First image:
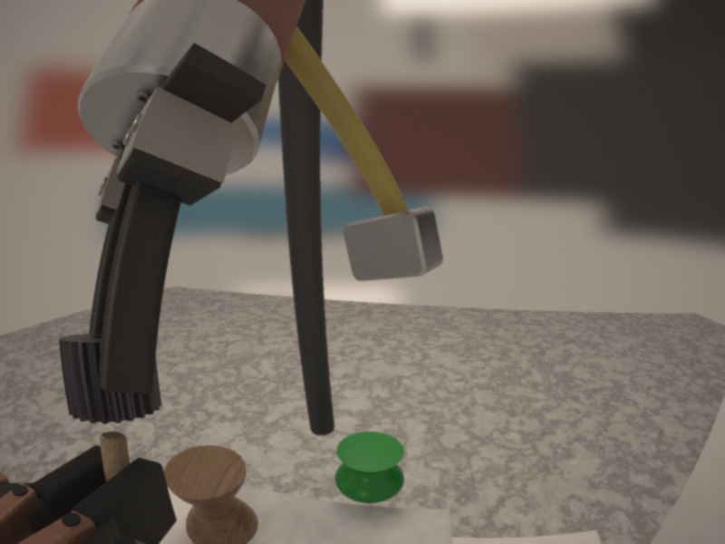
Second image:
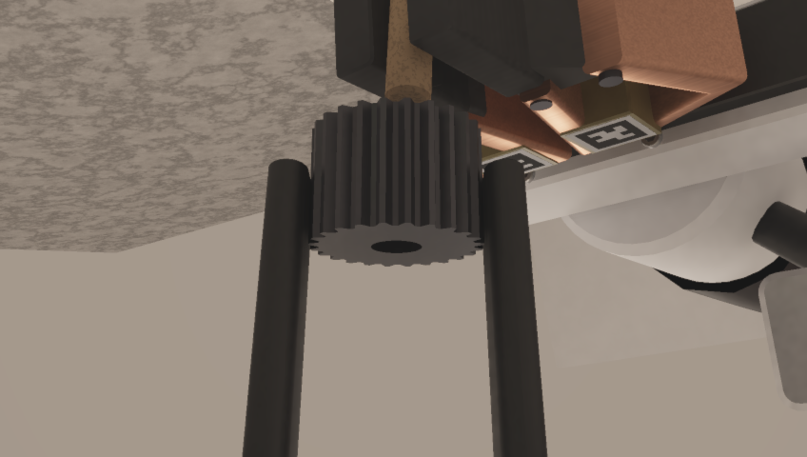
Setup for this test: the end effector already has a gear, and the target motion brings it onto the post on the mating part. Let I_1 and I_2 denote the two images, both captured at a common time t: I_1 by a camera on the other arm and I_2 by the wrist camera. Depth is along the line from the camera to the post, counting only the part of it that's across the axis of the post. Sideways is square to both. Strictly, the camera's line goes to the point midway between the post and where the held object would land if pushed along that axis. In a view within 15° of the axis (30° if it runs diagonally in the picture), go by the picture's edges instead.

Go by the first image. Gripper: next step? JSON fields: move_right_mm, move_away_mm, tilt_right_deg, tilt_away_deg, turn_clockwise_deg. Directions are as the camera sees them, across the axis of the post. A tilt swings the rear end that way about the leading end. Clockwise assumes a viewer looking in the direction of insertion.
{"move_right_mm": -1.4, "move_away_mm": -1.9, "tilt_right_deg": 6, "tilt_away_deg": 3, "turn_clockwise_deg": 0}
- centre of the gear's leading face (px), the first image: [115, 407]
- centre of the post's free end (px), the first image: [112, 434]
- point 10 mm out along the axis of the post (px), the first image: [109, 400]
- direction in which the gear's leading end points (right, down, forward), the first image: [0.05, 1.00, -0.06]
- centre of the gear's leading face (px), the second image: [396, 133]
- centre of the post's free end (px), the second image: [407, 101]
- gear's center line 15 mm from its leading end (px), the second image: [396, 218]
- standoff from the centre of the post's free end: 7.6 mm
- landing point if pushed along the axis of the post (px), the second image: [398, 95]
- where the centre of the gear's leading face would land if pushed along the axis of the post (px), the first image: [117, 433]
